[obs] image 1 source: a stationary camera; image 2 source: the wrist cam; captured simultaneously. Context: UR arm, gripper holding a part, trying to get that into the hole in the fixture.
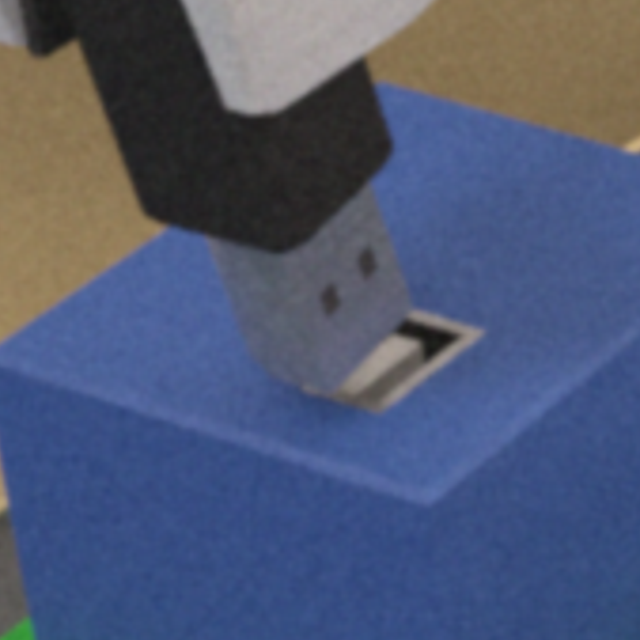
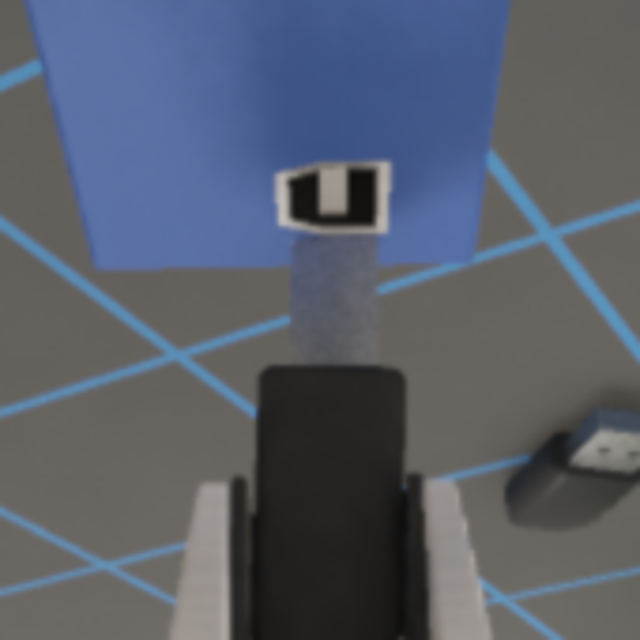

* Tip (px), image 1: [326, 342]
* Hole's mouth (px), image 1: [371, 353]
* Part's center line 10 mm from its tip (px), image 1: [280, 212]
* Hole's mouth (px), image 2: [332, 198]
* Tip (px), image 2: [335, 254]
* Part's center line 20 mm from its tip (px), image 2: [330, 478]
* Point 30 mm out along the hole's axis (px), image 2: [339, 522]
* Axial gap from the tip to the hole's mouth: 3 mm
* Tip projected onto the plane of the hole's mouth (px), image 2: [334, 224]
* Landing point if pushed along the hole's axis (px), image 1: [333, 384]
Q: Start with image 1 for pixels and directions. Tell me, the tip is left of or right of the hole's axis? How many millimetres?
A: 3 mm left
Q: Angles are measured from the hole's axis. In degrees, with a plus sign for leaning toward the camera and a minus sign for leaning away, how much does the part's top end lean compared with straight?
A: +5.6°
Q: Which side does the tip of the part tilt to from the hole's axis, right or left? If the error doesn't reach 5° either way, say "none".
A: Right
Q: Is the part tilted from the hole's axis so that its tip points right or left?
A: Right
